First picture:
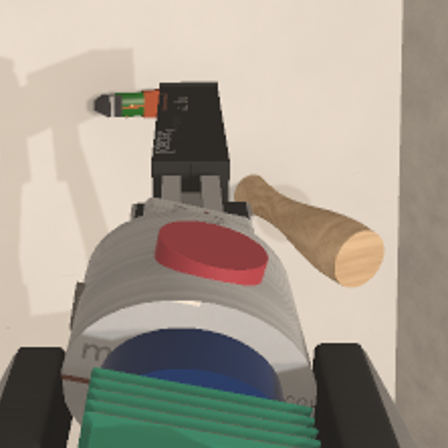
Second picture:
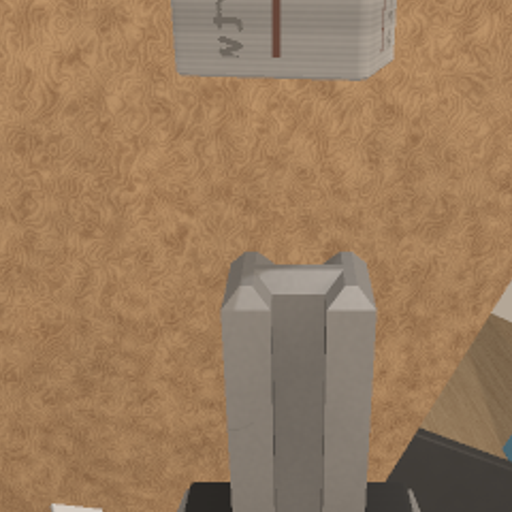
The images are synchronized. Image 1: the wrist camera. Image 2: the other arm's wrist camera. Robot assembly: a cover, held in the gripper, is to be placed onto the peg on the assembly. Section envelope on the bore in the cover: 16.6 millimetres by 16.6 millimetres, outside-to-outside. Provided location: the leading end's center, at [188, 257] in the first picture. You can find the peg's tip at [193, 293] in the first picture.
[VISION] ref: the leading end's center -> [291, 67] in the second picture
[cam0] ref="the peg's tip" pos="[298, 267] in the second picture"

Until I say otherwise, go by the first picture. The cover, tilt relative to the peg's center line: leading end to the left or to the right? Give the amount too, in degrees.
0.0°
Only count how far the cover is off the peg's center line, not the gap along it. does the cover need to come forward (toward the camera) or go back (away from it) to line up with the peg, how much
back, 17 mm
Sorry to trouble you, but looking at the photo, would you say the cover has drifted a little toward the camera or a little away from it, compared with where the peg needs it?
toward
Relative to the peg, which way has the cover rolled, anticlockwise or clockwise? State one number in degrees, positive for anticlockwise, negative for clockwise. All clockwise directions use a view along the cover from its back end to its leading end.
-13.2
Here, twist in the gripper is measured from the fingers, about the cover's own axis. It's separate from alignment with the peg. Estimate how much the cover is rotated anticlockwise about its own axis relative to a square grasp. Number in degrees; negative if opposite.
-13.2
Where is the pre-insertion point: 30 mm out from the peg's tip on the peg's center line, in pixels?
[194, 360]
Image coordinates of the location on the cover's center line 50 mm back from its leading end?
[190, 394]
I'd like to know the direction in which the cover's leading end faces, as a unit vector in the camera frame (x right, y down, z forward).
[-0.02, -0.57, 0.82]
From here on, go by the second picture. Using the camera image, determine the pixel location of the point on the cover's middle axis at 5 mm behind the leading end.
[290, 15]
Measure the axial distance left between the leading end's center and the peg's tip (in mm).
18 mm
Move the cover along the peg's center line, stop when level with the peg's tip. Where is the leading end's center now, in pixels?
[291, 227]
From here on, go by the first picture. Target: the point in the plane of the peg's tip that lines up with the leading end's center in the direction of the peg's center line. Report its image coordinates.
[188, 224]
